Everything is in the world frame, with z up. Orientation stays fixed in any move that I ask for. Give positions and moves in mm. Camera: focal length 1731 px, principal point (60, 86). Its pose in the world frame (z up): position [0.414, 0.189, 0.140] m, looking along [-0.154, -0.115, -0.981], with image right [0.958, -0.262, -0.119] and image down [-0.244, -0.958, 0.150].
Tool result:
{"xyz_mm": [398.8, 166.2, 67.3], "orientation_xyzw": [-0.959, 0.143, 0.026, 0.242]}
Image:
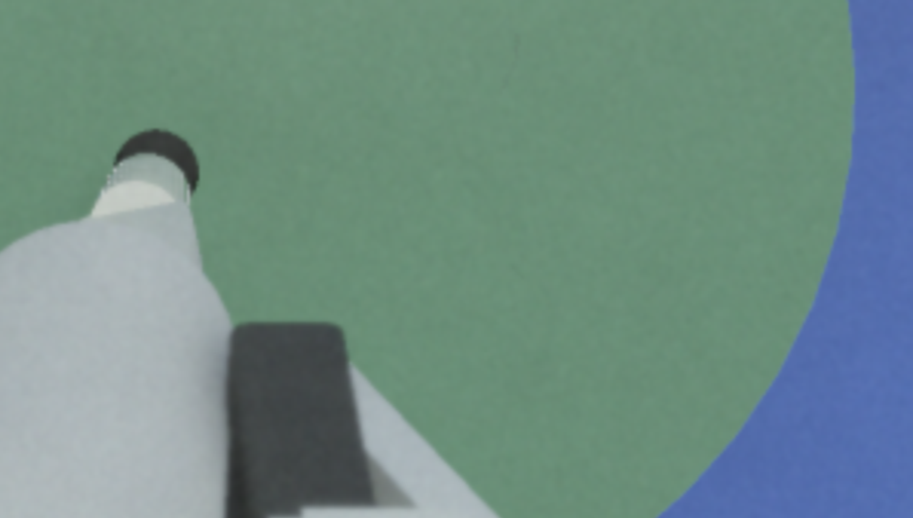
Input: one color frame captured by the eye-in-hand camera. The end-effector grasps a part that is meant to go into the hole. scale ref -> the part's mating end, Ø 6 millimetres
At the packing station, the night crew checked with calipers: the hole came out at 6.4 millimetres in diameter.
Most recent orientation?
[-0.959, 0.143, 0.026, 0.242]
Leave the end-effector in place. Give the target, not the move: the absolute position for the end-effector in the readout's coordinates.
[398.8, 166.2, 67.3]
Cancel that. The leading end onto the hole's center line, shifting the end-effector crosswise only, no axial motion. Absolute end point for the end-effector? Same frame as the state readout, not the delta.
[398.9, 166.1, 67.3]
